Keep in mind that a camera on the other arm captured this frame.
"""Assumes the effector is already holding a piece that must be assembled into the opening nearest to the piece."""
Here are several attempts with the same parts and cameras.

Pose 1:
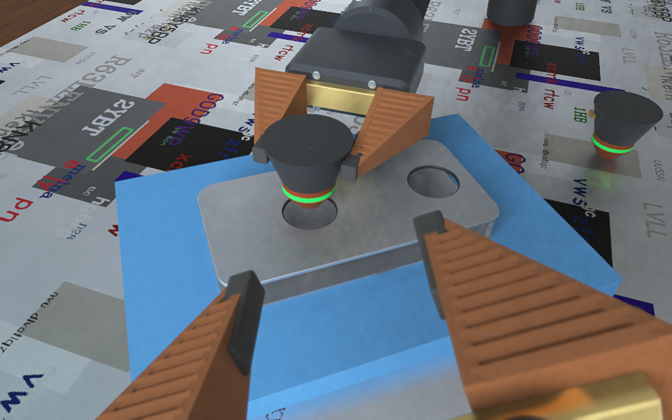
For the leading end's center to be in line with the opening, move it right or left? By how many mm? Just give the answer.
0.0 mm
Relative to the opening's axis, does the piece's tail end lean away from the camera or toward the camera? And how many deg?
0°
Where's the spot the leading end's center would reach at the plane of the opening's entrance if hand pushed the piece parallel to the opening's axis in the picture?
[309, 210]
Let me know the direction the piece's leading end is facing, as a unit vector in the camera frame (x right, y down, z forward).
[-0.01, 0.74, 0.68]

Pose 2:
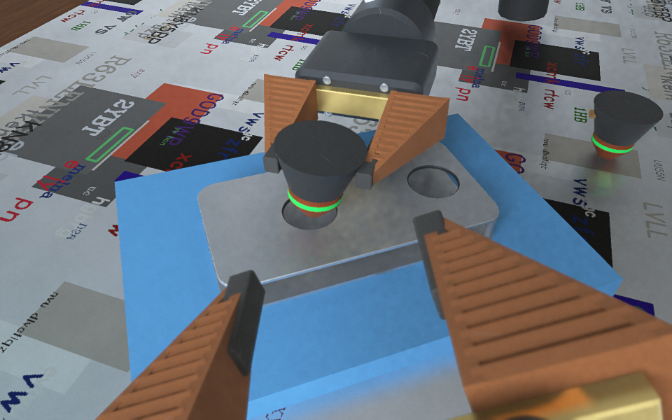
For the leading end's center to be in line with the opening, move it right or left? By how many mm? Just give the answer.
left, 2.0 mm
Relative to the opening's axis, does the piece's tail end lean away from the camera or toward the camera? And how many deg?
toward, 1°
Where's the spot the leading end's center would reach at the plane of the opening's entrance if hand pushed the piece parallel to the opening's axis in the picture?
[313, 219]
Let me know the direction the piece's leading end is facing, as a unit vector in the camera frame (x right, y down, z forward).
[-0.12, 0.73, 0.67]

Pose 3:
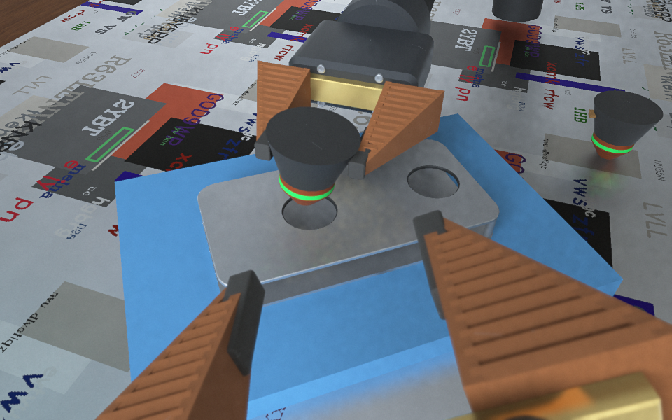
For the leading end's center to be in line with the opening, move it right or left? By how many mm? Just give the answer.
right, 2.4 mm
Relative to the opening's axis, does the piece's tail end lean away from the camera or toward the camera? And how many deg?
toward, 3°
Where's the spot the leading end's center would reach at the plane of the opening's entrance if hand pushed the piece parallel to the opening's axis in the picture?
[305, 217]
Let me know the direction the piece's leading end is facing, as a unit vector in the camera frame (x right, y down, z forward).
[-0.14, 0.70, 0.70]

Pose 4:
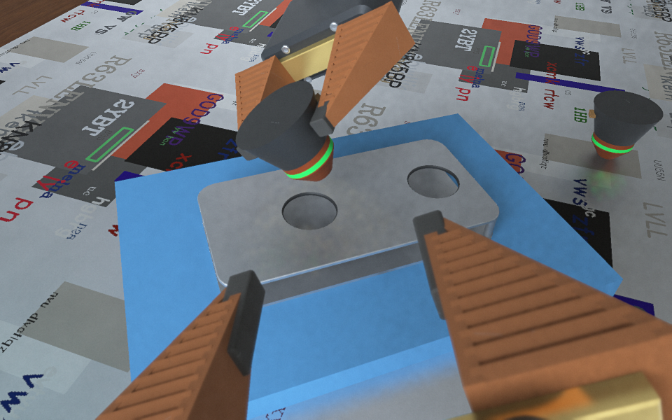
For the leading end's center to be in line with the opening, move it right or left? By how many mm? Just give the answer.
left, 6.8 mm
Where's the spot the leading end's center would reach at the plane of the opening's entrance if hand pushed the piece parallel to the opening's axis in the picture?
[322, 212]
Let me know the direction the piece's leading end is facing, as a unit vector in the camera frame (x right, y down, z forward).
[0.54, 0.62, 0.58]

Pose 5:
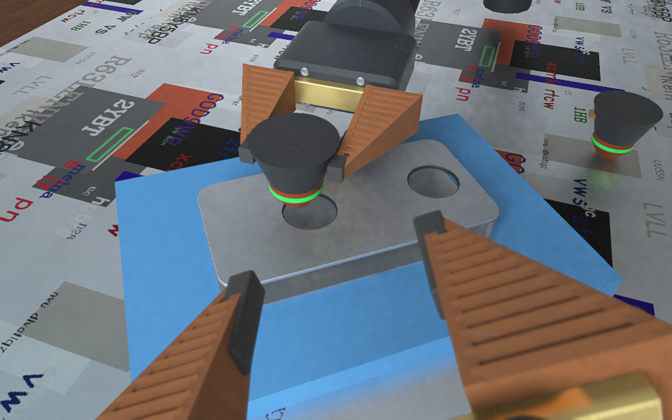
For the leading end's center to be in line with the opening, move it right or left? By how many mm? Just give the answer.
right, 6.6 mm
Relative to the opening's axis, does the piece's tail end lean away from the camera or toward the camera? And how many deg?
toward, 2°
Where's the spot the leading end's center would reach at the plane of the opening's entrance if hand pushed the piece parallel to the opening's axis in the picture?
[298, 210]
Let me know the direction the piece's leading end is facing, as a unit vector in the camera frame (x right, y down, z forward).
[-0.01, 0.71, 0.70]

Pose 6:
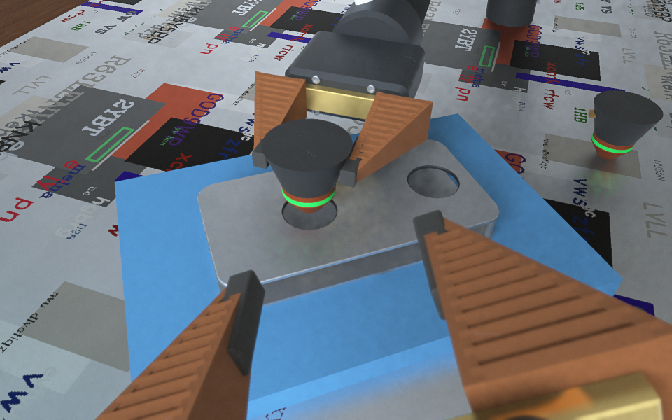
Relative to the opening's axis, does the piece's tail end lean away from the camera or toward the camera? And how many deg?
0°
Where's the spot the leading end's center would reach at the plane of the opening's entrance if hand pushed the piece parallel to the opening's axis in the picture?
[309, 210]
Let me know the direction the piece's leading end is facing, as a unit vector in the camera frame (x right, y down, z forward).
[-0.01, 0.74, 0.67]

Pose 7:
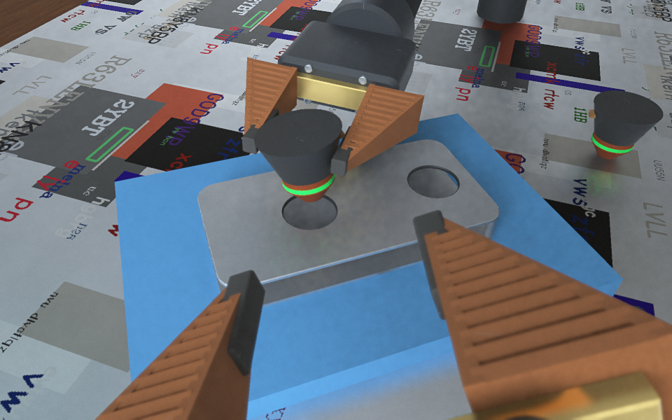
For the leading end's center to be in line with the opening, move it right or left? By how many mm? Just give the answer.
left, 1.7 mm
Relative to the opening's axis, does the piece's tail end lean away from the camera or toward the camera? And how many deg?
away, 3°
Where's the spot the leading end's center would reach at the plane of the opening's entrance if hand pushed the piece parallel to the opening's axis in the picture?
[312, 204]
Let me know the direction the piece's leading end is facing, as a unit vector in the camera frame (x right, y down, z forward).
[0.15, 0.76, 0.63]
